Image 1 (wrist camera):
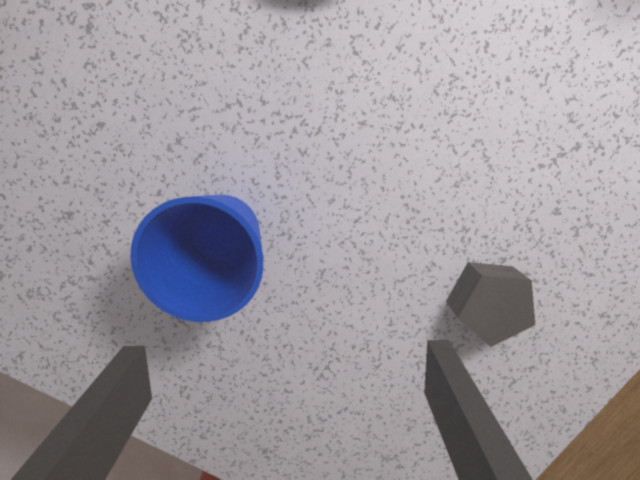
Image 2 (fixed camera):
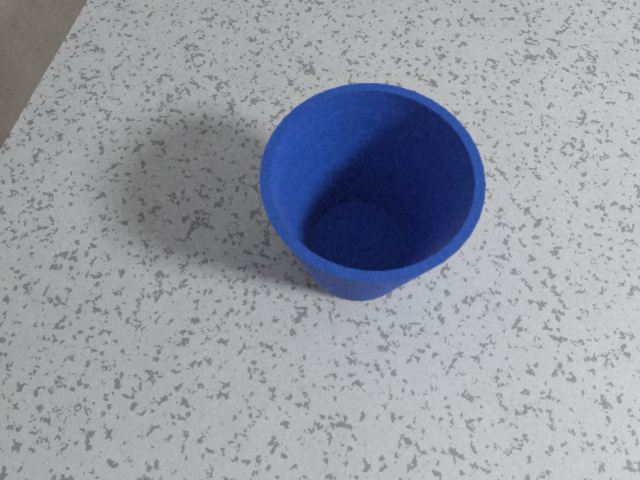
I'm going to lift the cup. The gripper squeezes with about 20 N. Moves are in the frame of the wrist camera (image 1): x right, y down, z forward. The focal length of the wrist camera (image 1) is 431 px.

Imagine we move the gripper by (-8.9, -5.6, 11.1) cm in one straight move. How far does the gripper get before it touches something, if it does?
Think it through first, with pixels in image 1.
Path of the gripper's tip: (287, 368) to (144, 211)
Height above the table: 18.2 cm to 5.9 cm
After 14.0 cm, a finger hits the cup at (237, 220).
Answer: About 14.0 cm
